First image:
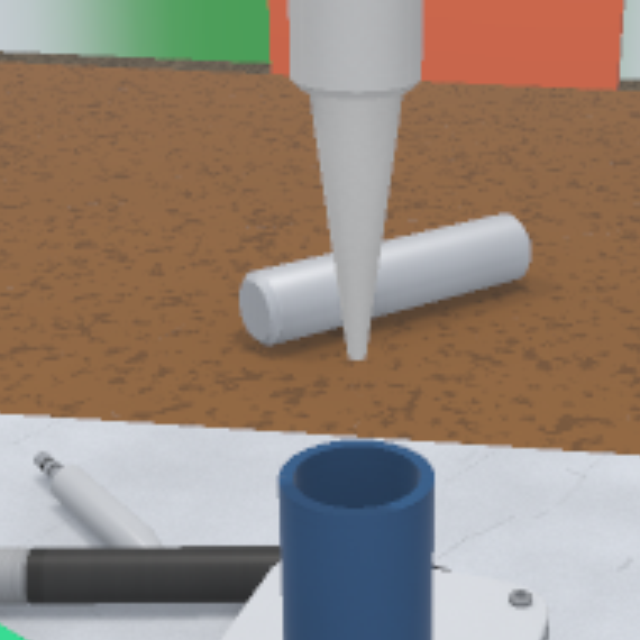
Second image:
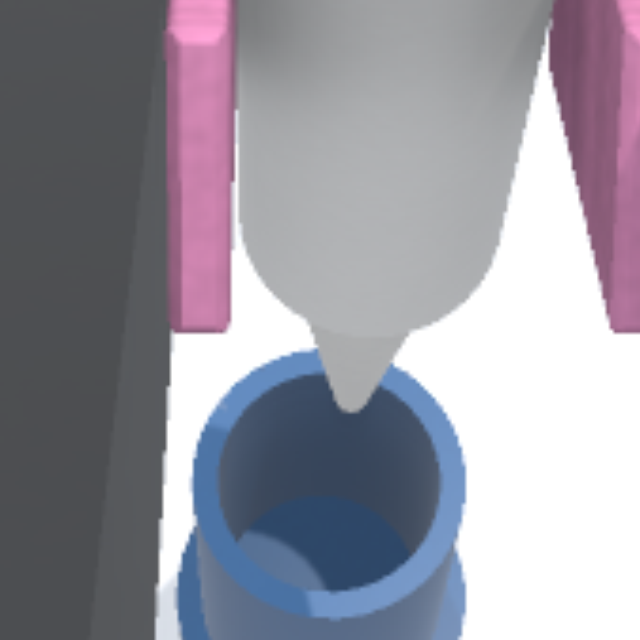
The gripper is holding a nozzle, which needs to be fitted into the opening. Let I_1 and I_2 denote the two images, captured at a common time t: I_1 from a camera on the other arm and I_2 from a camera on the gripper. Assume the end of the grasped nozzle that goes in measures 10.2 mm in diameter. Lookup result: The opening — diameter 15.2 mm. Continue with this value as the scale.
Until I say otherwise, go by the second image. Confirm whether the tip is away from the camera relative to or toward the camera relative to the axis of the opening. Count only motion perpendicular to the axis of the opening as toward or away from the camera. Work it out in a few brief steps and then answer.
The second image: tip at (351, 396), opening at (329, 480)
The first image: tip at (357, 356), opening at (356, 475)
Let g be the gap along the axis, d the offset away from the second image's camera, and s the offset to the right in the second image
s ≈ 1.0 mm
In the second image it looks 5.3 mm out along the axis: 0.27 g + 0.96 d - 0.01 s = 5.3
In the first image it looks 13.7 mm out along the axis: 0.87 g + 0.41 d + 0.26 s = 13.7
Solving: g = 14.8 mm, d = 1.4 mm
Final answer: away
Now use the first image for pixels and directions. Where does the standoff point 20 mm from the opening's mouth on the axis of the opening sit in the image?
(355, 320)
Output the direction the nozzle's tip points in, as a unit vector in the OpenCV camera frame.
[-0.01, 0.92, 0.39]
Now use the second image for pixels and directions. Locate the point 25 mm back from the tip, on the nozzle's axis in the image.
(365, 260)
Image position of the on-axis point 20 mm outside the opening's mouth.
(335, 390)
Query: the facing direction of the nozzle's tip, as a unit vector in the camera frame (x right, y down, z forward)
[0.00, 0.46, 0.89]
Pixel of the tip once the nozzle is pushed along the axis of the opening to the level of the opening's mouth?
(345, 461)
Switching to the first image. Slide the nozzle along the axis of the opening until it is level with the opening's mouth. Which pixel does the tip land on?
(357, 468)
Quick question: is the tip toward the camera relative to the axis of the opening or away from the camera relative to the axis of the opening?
away
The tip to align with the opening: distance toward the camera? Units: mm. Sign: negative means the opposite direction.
+1.7
